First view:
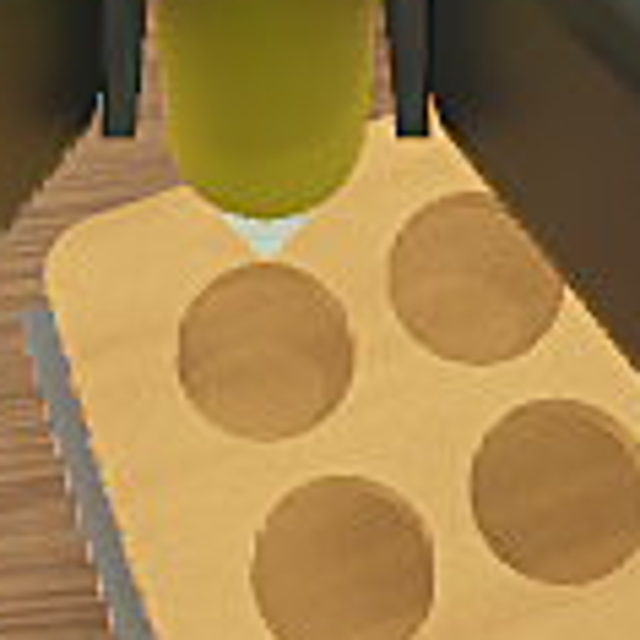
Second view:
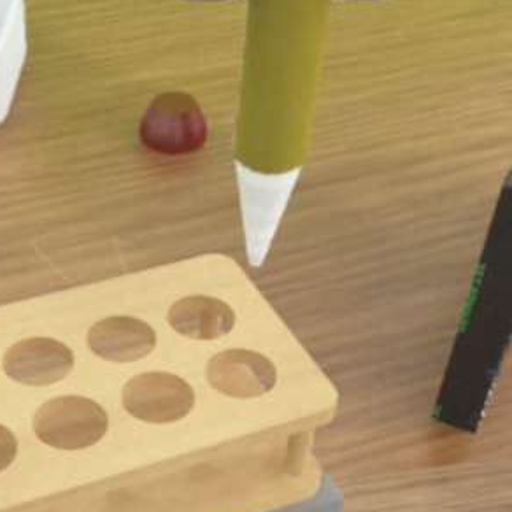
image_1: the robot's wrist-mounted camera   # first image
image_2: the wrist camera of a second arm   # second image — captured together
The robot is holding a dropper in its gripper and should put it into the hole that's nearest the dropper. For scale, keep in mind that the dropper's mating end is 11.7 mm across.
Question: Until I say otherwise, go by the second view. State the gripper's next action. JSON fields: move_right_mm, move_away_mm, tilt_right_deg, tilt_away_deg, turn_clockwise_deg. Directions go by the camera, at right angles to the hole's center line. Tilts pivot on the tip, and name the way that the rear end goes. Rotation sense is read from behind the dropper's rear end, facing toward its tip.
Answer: {"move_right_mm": 0.0, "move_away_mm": 0.0, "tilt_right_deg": 0, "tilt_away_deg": 0, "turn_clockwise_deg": 0}
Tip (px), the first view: [265, 241]
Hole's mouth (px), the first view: [265, 350]
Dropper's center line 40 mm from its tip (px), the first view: [265, 28]
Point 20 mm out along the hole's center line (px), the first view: [265, 277]
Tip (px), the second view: [255, 262]
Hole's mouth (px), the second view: [240, 372]
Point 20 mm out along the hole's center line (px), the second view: [250, 298]
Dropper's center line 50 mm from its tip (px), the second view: [287, 9]
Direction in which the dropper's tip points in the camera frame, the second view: [-0.02, 0.72, 0.69]
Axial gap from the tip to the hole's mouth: 0.0289 m
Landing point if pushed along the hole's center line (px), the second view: [240, 372]
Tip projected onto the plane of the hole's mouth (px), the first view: [265, 350]
